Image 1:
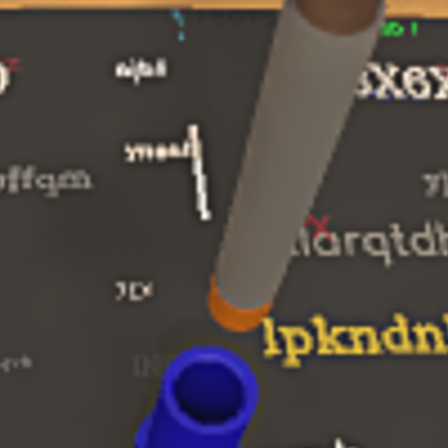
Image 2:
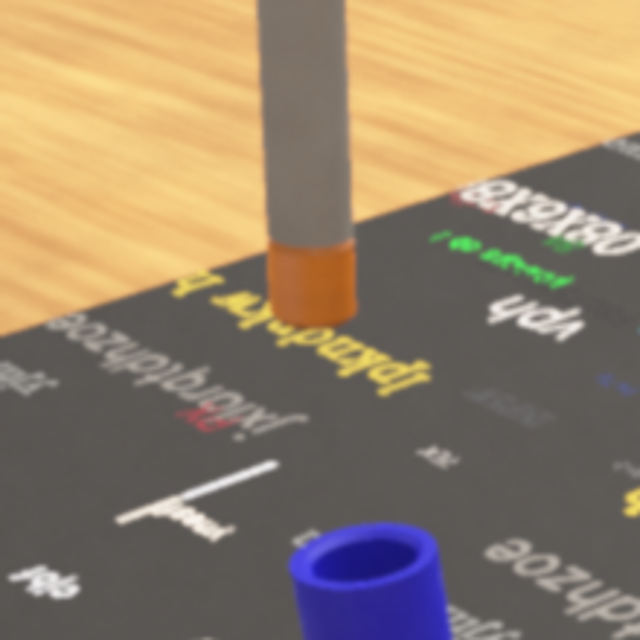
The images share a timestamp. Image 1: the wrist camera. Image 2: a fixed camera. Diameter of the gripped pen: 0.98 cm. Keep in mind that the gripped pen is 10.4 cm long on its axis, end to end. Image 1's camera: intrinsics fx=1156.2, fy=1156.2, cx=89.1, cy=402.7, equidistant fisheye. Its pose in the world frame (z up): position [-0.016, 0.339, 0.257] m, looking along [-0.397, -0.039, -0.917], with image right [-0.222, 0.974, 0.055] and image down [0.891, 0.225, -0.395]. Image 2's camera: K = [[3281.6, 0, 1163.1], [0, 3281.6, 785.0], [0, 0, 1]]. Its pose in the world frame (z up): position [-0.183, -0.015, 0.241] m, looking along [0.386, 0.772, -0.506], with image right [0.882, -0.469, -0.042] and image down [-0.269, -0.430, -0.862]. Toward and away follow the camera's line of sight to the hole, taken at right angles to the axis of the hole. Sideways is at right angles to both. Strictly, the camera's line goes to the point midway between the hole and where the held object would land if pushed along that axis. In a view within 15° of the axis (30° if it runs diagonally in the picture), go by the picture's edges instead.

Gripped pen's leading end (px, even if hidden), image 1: (238,304)
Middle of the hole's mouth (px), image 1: (210,389)
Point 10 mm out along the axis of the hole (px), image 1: (218,366)
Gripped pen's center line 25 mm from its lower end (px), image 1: (260,239)
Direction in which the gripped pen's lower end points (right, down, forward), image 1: [0.00, 0.28, 0.96]
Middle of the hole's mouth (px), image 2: (363,555)
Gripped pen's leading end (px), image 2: (313,318)
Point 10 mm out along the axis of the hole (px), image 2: (349,481)
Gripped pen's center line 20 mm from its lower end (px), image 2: (307,153)
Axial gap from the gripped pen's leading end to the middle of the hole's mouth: 31.4 mm
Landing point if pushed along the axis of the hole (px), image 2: (357,558)
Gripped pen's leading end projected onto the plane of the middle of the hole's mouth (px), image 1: (209,385)
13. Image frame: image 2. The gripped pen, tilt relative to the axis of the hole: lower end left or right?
Left
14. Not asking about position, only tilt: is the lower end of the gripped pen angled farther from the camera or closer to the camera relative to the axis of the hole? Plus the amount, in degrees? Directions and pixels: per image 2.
0.1° closer
